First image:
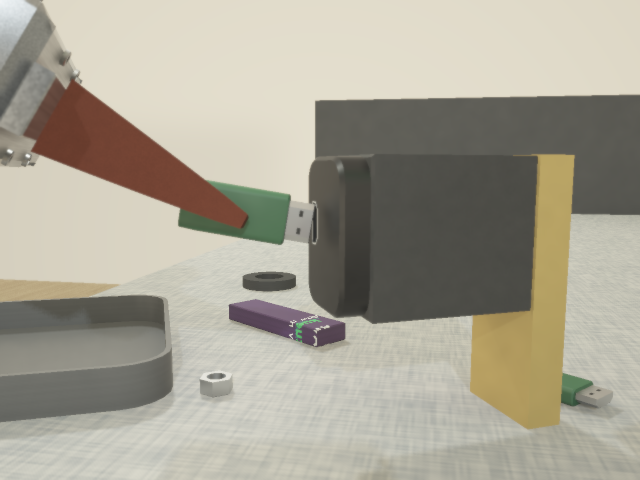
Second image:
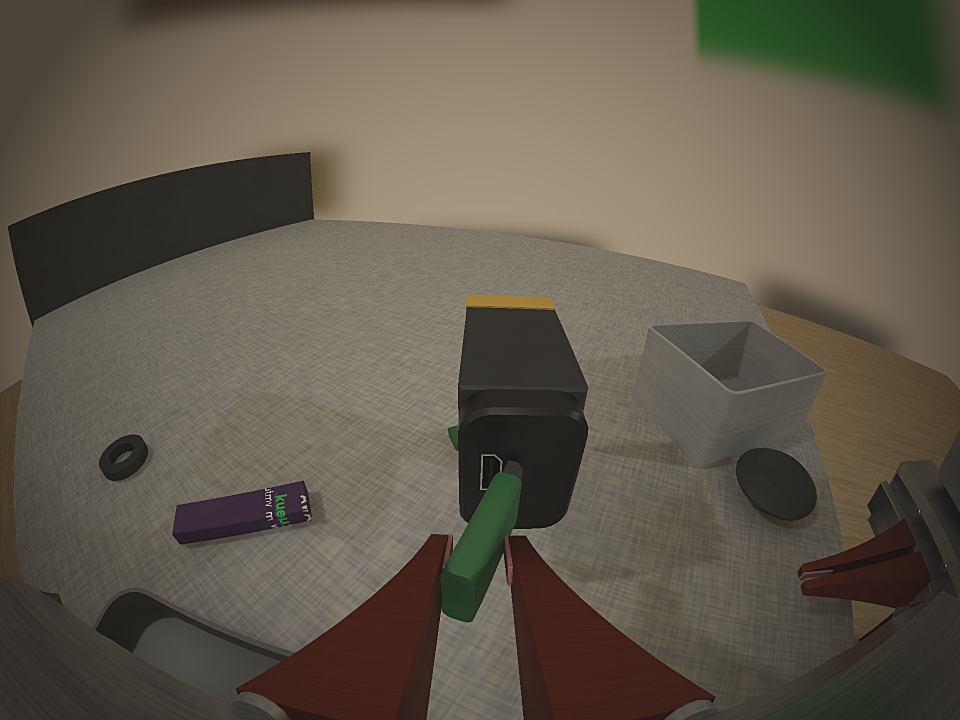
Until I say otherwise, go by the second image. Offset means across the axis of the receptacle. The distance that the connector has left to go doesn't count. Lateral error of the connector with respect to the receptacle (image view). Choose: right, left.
Right
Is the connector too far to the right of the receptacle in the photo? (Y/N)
Y
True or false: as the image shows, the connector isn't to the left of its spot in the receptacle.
True
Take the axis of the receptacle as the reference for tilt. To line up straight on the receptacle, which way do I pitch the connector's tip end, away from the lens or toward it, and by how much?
Toward the lens, 12°
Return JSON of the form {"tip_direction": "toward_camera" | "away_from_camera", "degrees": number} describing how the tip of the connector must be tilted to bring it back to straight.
{"tip_direction": "toward_camera", "degrees": 12}
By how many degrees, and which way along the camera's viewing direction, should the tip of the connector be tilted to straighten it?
12° toward the camera
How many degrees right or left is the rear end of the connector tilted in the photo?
18° left.
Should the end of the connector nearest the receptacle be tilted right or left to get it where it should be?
left
